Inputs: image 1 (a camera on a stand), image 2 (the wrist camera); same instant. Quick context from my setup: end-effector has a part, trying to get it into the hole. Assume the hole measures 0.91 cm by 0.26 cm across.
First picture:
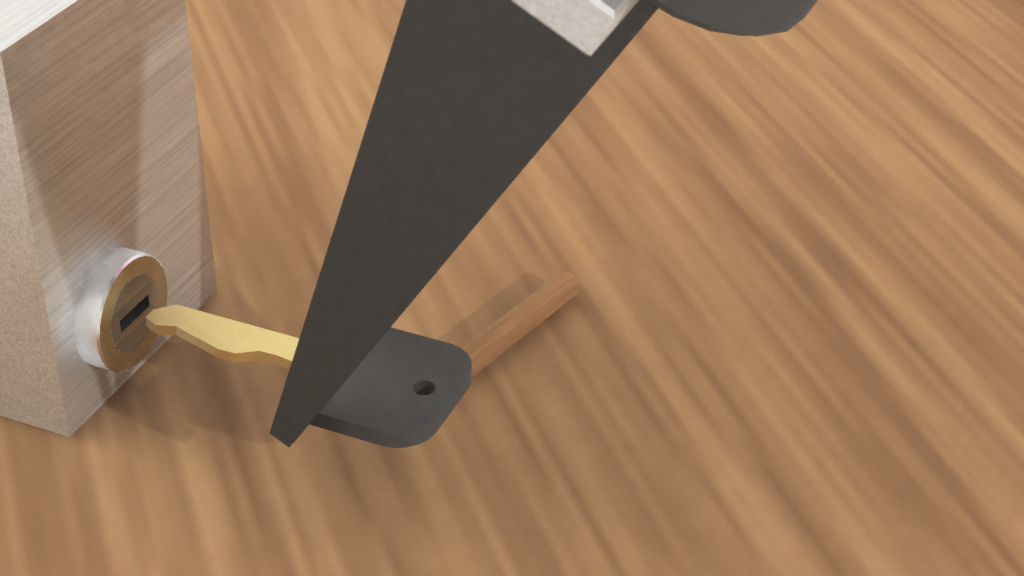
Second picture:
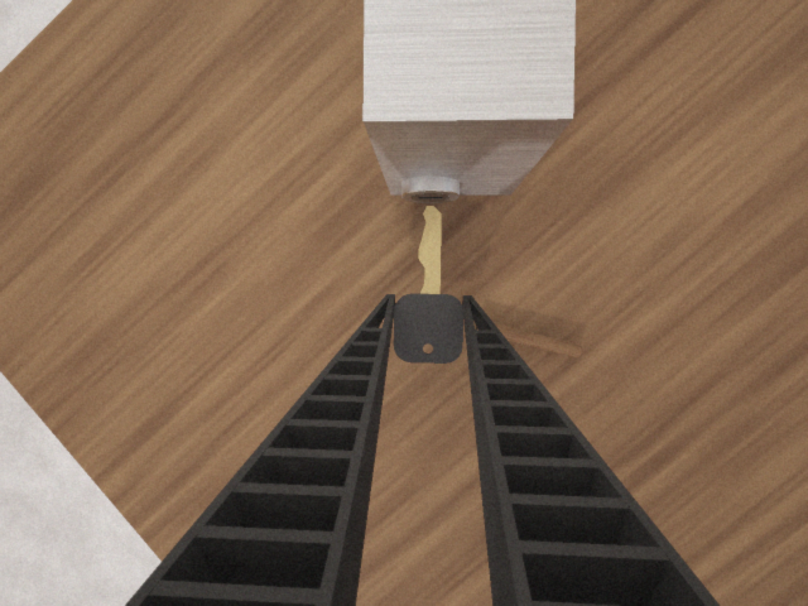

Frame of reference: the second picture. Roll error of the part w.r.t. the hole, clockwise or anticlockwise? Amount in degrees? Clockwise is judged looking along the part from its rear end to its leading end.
0°

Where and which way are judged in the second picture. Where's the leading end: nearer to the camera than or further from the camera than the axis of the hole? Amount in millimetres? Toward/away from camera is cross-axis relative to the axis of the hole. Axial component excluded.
0 mm

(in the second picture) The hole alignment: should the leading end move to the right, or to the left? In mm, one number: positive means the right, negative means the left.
0

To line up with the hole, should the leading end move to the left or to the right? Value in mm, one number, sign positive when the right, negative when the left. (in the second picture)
0

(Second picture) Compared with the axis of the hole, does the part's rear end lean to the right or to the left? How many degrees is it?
0°
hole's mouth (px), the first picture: (134, 313)
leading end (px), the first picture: (150, 317)
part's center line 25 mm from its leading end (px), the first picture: (272, 352)
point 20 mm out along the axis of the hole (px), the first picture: (231, 340)
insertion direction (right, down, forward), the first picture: [-0.92, -0.23, 0.32]
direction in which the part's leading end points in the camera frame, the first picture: [-0.92, -0.23, 0.32]
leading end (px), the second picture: (430, 206)
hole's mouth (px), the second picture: (430, 197)
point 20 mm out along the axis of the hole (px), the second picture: (429, 250)
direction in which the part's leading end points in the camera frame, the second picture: [0.01, -1.00, -0.02]
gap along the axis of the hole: 3 mm
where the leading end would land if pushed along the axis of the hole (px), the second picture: (430, 197)
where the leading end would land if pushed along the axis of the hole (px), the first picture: (134, 313)
